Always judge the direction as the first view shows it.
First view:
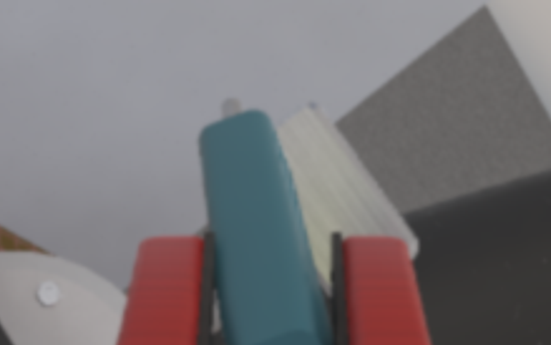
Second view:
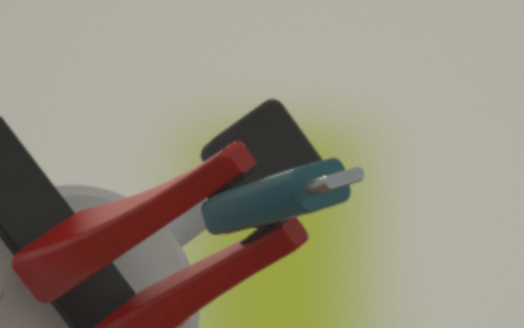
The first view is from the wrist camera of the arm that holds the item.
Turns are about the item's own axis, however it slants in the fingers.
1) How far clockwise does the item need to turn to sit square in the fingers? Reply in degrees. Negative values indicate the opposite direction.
19

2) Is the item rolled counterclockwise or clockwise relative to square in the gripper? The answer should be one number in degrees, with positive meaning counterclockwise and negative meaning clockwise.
19
